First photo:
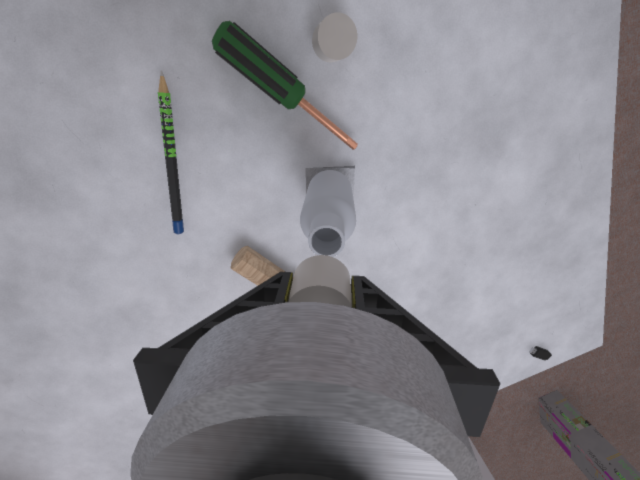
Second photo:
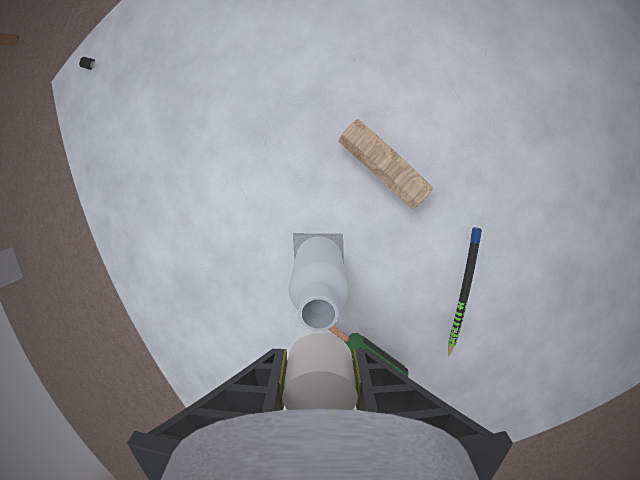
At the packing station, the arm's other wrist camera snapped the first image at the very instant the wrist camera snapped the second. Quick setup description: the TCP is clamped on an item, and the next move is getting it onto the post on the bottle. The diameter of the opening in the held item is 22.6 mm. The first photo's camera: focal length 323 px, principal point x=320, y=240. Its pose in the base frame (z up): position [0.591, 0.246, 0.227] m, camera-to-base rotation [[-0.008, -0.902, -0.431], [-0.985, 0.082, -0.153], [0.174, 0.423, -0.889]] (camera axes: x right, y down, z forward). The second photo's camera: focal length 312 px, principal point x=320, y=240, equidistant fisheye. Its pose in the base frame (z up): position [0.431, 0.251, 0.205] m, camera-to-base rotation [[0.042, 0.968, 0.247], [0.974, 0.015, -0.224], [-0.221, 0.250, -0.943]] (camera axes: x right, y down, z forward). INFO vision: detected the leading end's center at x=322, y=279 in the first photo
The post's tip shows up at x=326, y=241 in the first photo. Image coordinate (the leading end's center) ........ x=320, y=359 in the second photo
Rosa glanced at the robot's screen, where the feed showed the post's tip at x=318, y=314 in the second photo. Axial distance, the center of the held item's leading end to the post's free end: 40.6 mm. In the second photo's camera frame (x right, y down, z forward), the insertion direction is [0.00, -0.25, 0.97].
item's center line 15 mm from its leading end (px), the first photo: x=320, y=298
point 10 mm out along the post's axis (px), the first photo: x=325, y=249
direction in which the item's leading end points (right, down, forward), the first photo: [0.05, -0.43, 0.90]
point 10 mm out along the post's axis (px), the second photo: x=318, y=323
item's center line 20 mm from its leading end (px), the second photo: x=320, y=390
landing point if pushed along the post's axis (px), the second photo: x=320, y=314
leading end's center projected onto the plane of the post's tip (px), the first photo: x=325, y=241
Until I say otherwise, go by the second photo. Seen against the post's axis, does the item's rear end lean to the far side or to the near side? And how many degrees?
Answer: 0 deg
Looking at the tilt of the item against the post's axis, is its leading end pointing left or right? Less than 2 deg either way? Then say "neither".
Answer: neither
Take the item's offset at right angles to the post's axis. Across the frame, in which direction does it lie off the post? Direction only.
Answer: right
